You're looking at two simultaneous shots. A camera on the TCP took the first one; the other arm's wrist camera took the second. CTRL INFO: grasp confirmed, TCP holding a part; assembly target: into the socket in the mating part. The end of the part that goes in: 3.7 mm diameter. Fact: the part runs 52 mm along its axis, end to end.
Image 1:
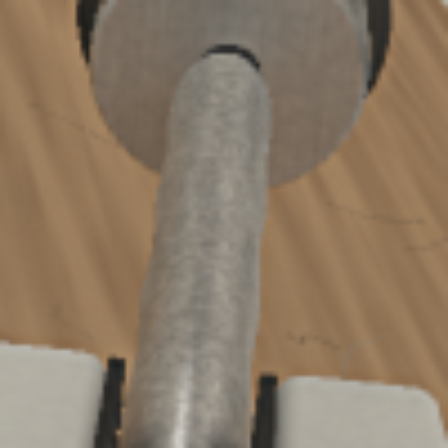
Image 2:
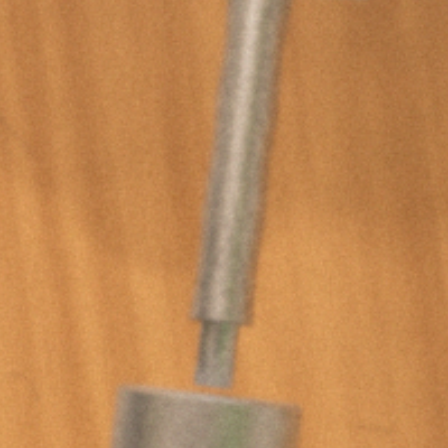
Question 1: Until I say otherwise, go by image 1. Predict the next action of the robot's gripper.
It's lined up and straight, so slide it straight in.
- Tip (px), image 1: (225, 78)
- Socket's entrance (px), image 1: (228, 73)
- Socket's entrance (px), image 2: (210, 394)
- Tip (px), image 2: (212, 387)
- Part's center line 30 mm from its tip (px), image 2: (251, 64)
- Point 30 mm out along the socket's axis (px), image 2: (249, 71)
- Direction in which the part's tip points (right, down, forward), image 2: [-0.12, 0.99, -0.02]
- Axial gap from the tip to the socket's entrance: 0.7 mm
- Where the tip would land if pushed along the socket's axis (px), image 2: (211, 394)
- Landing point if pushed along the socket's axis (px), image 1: (225, 73)
